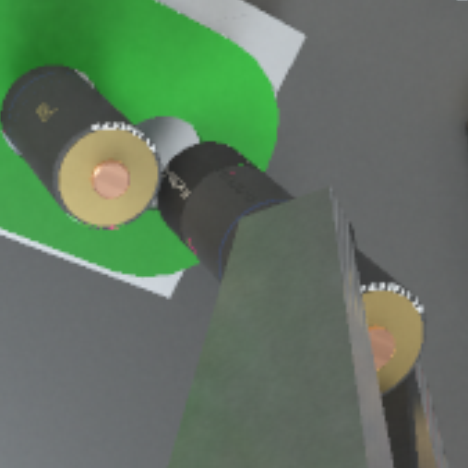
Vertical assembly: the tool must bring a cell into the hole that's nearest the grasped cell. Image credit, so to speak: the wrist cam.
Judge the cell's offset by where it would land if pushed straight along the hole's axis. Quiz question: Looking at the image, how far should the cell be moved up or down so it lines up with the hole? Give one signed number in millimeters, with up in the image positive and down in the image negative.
-3 mm

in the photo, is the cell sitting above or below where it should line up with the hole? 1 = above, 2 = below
1
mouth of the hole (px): (160, 164)
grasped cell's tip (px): (204, 190)
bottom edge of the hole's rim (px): (163, 210)
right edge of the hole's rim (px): (207, 157)
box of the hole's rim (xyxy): [112, 116, 206, 211]
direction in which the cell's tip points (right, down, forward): [-0.43, -0.41, 0.81]
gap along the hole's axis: 21 mm
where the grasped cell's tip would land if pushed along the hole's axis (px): (155, 145)
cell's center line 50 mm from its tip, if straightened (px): (367, 340)
